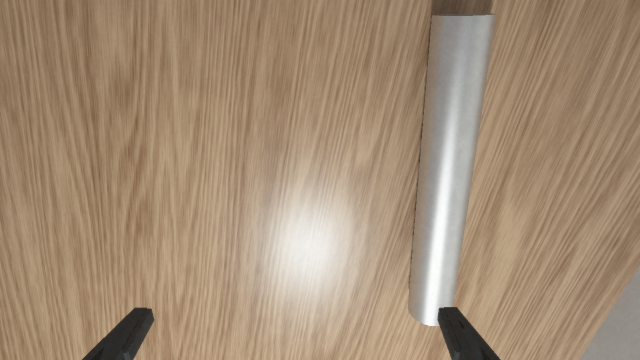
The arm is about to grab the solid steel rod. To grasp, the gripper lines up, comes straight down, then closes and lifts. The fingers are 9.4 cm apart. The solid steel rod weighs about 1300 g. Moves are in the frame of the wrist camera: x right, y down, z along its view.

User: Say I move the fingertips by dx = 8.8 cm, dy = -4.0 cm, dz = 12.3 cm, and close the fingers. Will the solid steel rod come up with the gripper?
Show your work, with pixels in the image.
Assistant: Open fingertips: (370, 186) and (515, 185)
Their height above the table: 1.3 cm
Way in: clear.
The fingers overlap it by 1.9 cm from their tips.
Width at the pads: 3.2 cm
Once gripped, the pads press on it head-on.
Weight: about 1300 g
Center of mass: (443, 187), 0.1 cm horizontally from the middle of where it's gripped
The pads can hold that.
Answer: Yes
